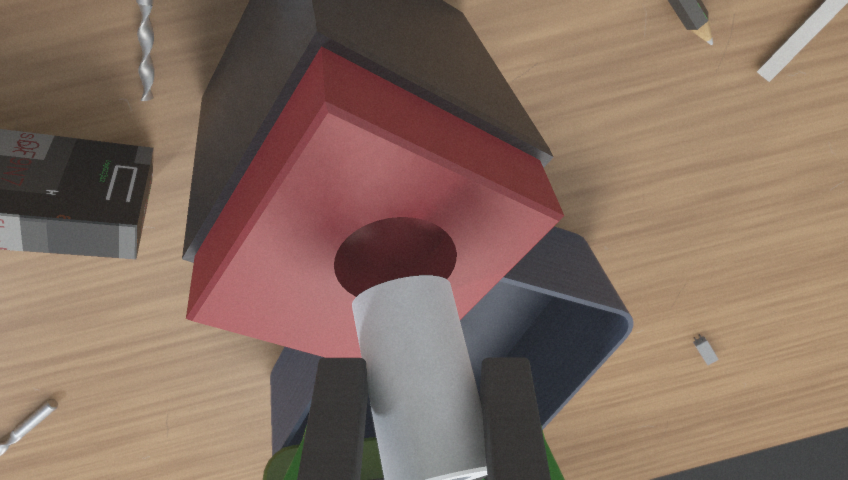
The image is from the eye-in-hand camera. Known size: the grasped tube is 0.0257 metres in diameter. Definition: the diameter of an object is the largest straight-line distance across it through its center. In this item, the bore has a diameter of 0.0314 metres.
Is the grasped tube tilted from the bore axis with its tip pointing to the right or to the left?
Left

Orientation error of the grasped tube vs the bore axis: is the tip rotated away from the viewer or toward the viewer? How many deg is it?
Toward, 22°

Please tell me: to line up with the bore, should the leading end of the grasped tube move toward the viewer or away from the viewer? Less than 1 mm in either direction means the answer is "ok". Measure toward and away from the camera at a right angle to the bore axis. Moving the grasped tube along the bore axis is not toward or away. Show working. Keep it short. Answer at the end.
Tip at (401, 296), bore at (396, 263)
Gap along the axis ≈ 5.9 mm
Pushed straight in, it lands at (399, 279)
Its miss has a component of 16.5 px away from the viewer
Scale that way ≈ 2.66 px/mm
Offset = 16.5 / 2.66 = 6.2 mm
Answer: Toward

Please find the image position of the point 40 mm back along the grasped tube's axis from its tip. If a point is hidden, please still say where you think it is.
(437, 456)

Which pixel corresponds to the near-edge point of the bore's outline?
(388, 218)

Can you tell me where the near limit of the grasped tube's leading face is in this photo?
(400, 278)

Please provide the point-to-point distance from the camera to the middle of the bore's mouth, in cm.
17.0 cm

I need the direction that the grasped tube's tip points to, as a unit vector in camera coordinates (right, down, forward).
[-0.22, -0.89, 0.40]

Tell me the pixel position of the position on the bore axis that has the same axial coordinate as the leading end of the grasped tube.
(398, 280)

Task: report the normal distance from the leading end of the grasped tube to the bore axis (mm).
6.2 mm

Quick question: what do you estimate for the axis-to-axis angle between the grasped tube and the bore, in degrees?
22°
